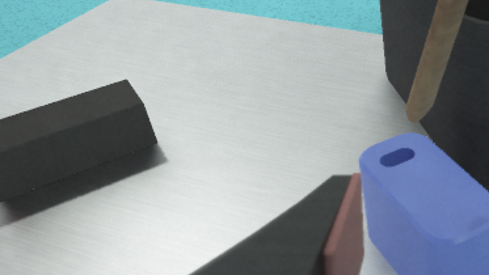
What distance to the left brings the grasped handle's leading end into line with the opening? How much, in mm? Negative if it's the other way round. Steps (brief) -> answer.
Bottom at (416, 116), opening at (397, 157)
Gap along the axis ≈ 26.3 mm
Pushed straight in, it lands at (419, 181)
Its miss has a component of 20.6 px to the right
Scale that way ≈ 2.93 px/mm
Offset = 20.6 / 2.93 = 7.0 mm
Final answer: 7.0
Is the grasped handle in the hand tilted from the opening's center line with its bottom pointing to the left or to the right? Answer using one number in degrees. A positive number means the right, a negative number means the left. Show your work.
Bottom at (416, 116)
30 mm back along its center line: (441, 37)
If it were straight, that would be at (411, 28)
The difference has a component of 29.7 px to the right
At about 3.59 px/mm, that's 29.7 / 3.59 = 8.3 mm
Its tail end leans asin(8.3 / 30) = 16° that way, so its bottom points to the left
Final answer: -16
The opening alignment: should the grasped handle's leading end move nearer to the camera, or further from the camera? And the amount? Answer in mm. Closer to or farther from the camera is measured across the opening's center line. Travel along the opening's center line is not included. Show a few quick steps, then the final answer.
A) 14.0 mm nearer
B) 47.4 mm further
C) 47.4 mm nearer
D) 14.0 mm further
Bottom at (416, 116), opening at (397, 157)
Gap along the axis ≈ 26.3 mm
Pushed straight in, it lands at (419, 181)
Its miss has a component of 26.0 px nearer to the camera
Scale that way ≈ 1.86 px/mm
Offset = 26.0 / 1.86 = 14.0 mm
Final answer: D
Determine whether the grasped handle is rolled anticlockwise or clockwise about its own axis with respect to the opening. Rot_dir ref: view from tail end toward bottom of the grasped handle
Anticlockwise
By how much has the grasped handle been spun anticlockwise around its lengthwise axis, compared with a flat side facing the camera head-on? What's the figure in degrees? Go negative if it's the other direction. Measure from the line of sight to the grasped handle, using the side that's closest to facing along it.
-23
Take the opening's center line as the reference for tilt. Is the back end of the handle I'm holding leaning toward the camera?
Yes.
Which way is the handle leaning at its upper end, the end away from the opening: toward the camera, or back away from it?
Toward the camera
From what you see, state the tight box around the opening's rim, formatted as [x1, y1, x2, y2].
[379, 147, 415, 166]
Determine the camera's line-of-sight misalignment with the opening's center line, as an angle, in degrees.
52°
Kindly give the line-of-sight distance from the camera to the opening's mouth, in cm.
22.0 cm
